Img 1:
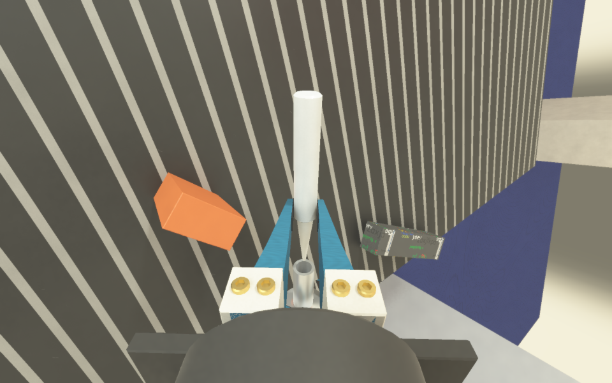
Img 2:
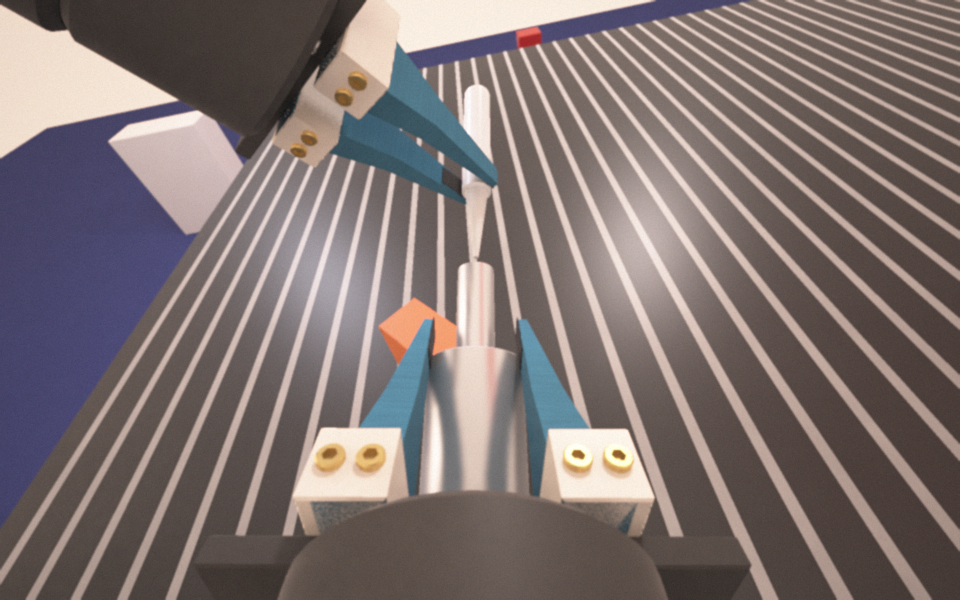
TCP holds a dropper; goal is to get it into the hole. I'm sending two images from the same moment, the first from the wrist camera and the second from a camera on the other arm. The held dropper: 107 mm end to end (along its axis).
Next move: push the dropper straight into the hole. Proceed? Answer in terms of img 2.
Yes. It's lined up and straight, so guide it straight in.
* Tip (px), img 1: (304, 259)
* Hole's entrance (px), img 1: (303, 267)
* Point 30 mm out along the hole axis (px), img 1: (304, 233)
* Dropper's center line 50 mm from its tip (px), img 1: (305, 196)
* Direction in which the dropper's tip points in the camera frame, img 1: [-0.02, 0.86, 0.52]
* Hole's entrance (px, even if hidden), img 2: (475, 271)
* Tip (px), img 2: (475, 257)
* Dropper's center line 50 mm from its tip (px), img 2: (476, 171)
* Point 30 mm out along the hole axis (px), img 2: (476, 215)
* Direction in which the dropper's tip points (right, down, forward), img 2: [0.00, 0.88, -0.48]
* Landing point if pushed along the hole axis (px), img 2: (475, 271)
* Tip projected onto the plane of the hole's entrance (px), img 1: (303, 267)
